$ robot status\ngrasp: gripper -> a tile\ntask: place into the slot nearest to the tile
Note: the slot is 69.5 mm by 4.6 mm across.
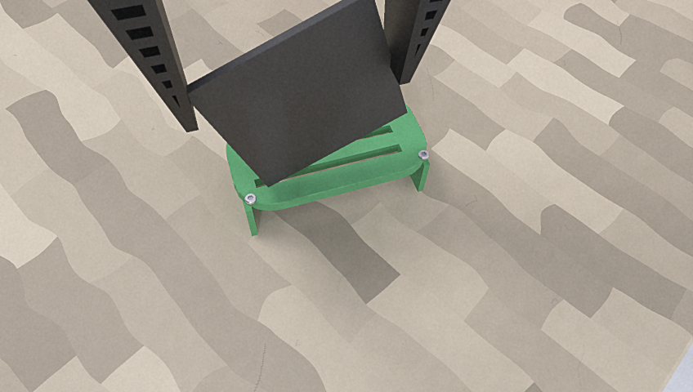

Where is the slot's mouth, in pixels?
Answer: [329, 165]

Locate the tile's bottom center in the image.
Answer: [336, 147]

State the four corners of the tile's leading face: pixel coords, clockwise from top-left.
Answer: [265, 181], [403, 107], [407, 112], [268, 187]

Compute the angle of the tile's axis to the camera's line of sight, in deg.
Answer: 34

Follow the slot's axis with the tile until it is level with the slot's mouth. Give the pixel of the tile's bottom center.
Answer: [335, 165]

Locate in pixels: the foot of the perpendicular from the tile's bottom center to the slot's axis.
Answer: [330, 146]

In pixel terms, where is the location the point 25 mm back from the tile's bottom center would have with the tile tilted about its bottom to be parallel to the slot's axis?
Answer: [336, 108]

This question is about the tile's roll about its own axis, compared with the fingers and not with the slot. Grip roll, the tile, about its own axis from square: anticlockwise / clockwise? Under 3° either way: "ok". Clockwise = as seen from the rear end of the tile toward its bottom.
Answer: anticlockwise

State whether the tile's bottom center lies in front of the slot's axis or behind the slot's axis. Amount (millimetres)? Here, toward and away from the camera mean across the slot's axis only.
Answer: 0.4 mm in front

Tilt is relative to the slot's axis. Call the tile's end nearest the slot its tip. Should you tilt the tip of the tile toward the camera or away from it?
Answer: toward

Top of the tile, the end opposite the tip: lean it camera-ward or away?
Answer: Away

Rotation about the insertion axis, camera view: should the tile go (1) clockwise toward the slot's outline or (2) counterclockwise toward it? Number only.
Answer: 1
